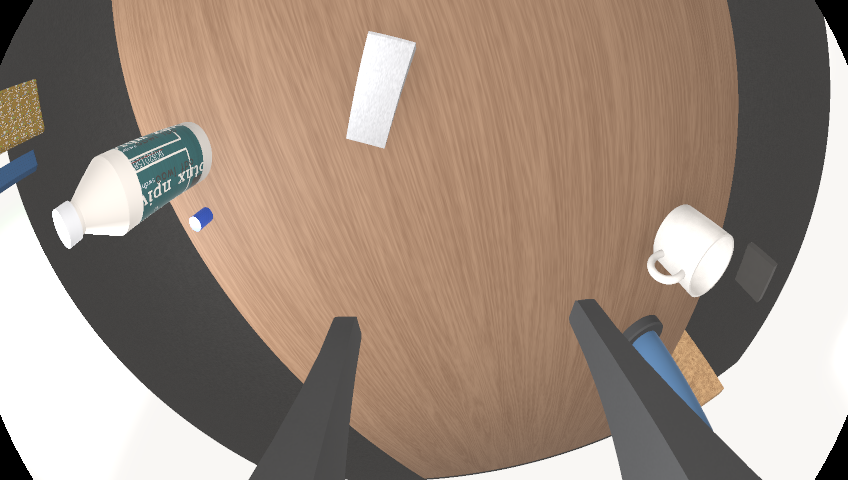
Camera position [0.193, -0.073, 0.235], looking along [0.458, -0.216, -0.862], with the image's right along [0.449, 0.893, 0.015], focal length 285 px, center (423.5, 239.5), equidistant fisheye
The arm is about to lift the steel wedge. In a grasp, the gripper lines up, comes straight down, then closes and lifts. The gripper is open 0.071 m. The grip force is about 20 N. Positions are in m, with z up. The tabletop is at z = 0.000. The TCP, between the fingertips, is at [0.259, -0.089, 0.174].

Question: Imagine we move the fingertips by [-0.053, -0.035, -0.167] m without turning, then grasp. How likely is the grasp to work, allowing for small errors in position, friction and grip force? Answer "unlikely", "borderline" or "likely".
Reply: unlikely
